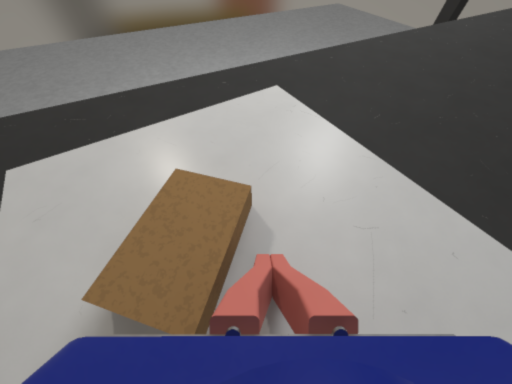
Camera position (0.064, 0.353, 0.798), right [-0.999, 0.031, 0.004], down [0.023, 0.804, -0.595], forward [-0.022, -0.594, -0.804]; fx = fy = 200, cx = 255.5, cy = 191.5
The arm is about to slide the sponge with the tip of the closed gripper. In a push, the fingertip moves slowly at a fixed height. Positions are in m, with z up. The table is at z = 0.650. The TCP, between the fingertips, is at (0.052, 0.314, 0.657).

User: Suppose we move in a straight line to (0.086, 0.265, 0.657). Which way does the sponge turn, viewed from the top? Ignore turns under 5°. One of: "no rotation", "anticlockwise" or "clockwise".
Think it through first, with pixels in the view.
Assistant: The push goes from (269, 268) to (225, 207).
In the view, it goes mostly up.
The center of mass is at (187, 241). Projected to the push's height, it's at (190, 245).
The push's line passes right of the center of mass.
Pushing up, right of the center of mass, turns it counterclockwise.
Answer: anticlockwise

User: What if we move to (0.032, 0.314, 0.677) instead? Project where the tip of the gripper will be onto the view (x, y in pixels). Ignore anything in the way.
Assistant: (305, 258)

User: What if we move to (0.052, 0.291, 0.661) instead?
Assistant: (267, 234)

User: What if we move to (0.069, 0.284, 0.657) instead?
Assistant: (245, 228)
